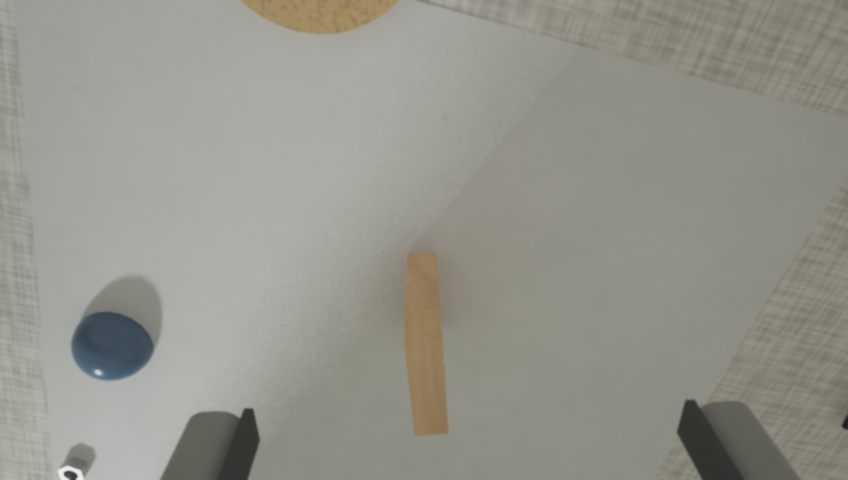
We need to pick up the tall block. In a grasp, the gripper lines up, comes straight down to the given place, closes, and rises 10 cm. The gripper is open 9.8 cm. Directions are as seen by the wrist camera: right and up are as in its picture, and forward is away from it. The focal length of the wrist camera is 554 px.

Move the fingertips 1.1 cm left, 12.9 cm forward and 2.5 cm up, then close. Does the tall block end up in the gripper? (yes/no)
yes
